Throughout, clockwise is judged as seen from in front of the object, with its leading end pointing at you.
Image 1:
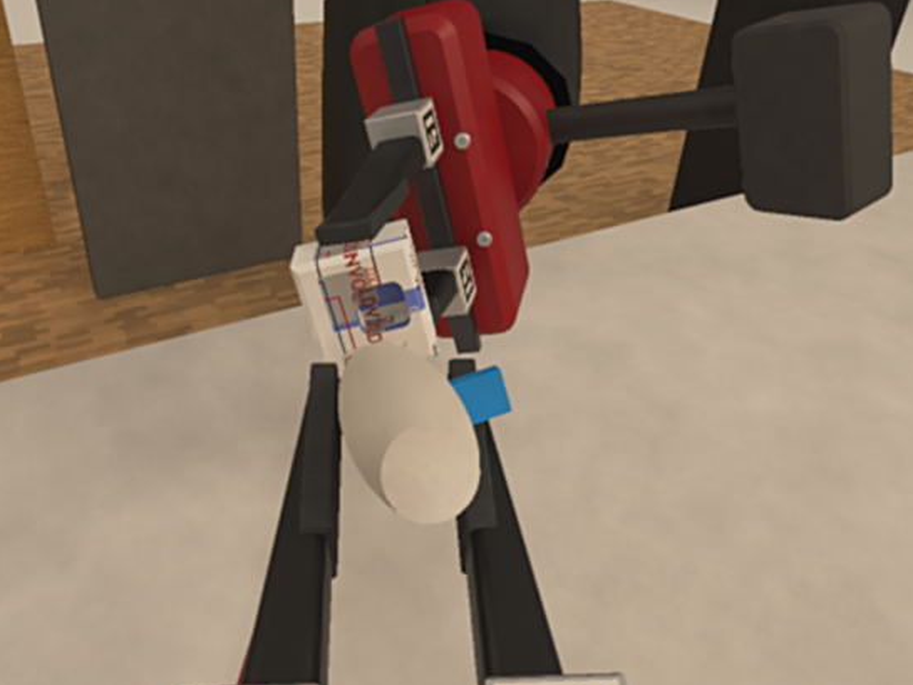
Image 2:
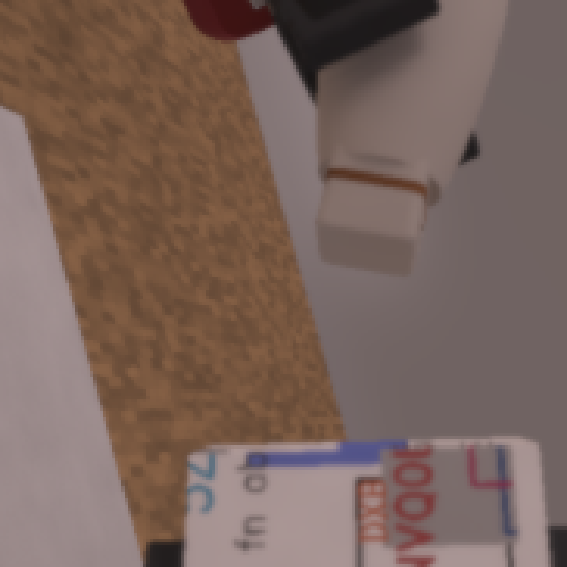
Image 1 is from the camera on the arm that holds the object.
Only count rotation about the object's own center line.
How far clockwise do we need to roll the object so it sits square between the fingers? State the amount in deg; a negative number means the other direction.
-15.2
